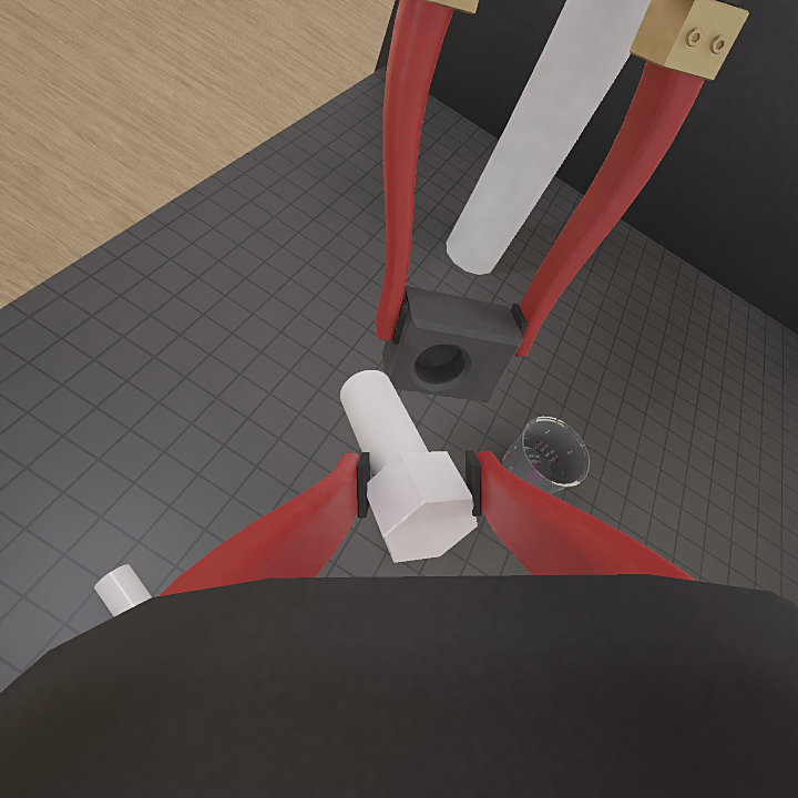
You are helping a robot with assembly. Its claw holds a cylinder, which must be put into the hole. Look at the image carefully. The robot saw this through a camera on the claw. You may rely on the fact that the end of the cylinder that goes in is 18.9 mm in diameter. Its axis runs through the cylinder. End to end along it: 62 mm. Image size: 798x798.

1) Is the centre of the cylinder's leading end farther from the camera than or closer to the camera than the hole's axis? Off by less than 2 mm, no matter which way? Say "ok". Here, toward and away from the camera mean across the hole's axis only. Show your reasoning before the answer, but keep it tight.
Tip at (365, 391), hole at (440, 368)
Gap along the axis ≈ 17.9 mm
Pushed straight in, it lands at (362, 359)
Its miss has a component of 22.1 px closer to the camera
Scale that way ≈ 1.98 px/mm
Offset = 22.1 / 1.98 = 11.2 mm
So: Closer
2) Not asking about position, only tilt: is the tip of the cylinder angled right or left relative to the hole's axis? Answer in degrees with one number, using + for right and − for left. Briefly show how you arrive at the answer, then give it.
Tip at (365, 391)
50 mm back along its center line: (416, 497)
If it were straight, that would be at (376, 506)
The difference has a component of 40.3 px right
At about 3.43 px/mm, that's 40.3 / 3.43 = 11.7 mm
Its rear end leans asin(11.7 / 50) = 14° that way, so its tip points left
So: -14
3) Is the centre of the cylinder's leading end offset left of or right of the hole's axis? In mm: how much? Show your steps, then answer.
Tip at (365, 391), hole at (440, 368)
Gap along the axis ≈ 17.9 mm
Pushed straight in, it lands at (362, 359)
Its miss has a component of 75.2 px left
Scale that way ≈ 2.57 px/mm
Offset = 75.2 / 2.57 = 29.3 mm
So: 29.3 mm left
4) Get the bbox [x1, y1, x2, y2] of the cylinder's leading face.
[340, 370, 390, 411]
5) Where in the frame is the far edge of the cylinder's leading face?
(370, 409)
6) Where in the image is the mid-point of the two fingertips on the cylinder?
(417, 474)
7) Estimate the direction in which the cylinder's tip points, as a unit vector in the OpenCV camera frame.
[-0.34, -0.63, 0.70]
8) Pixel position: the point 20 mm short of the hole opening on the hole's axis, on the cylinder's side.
(449, 402)
